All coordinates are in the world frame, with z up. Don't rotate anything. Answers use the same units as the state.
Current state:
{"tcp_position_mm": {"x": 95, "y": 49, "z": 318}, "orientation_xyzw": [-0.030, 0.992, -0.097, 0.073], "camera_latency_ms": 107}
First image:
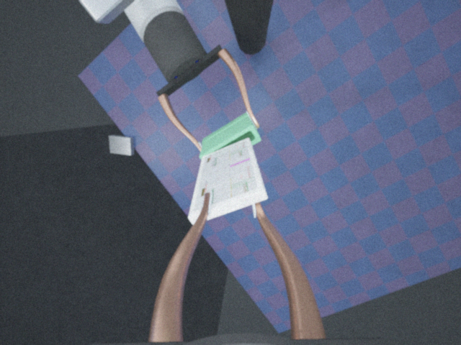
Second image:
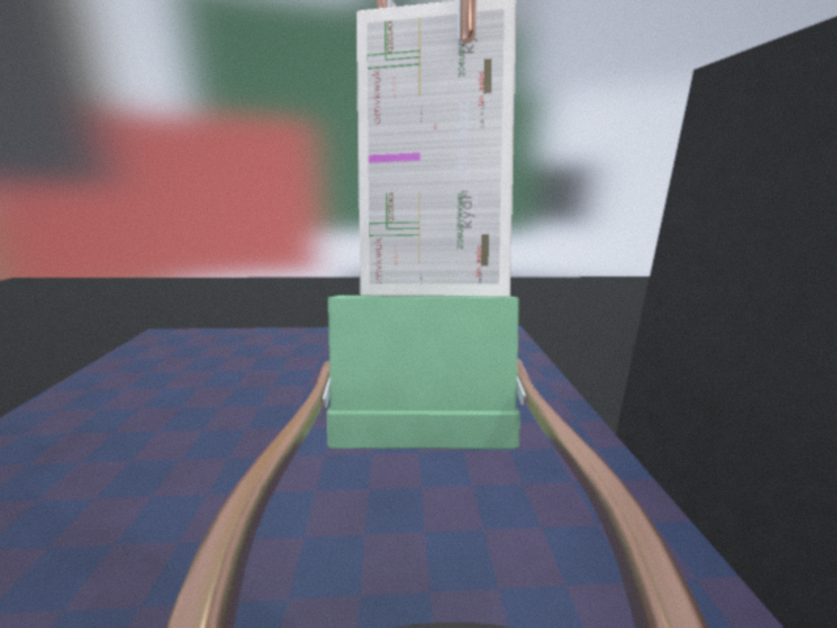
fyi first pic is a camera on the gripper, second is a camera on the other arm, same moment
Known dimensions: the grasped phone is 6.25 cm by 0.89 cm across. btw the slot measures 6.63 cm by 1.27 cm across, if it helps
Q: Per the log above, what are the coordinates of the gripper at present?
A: {"x": 95, "y": 49, "z": 318}
